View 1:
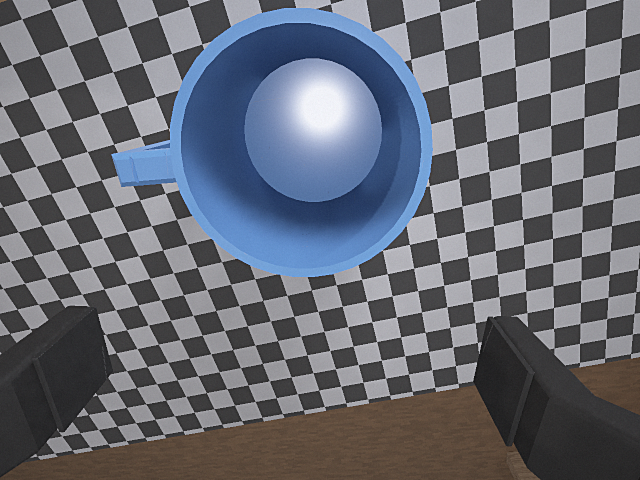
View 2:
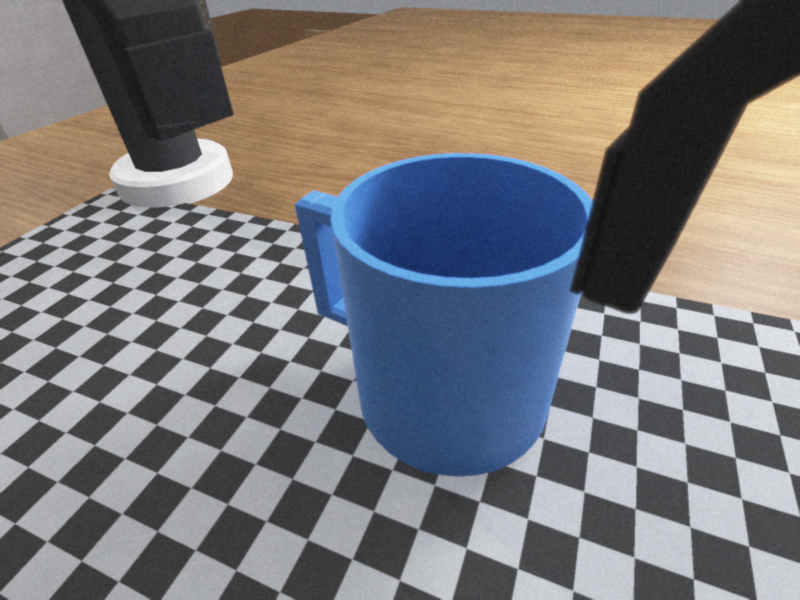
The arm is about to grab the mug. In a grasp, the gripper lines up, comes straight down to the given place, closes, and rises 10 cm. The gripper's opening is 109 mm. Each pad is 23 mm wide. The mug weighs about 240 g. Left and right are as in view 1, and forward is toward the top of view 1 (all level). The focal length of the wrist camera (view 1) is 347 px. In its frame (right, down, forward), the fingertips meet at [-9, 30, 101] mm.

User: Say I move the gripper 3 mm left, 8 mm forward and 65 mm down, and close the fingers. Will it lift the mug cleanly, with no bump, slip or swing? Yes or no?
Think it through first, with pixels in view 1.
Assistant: Open fingertips: [179, 235] and [417, 240]
Their height above the table: 56 mm
Way in: clear.
The fingers overlap it by 36 mm from their tips.
They meet a corner or a slope.
That's too steep for friction to hold.
Answer: No
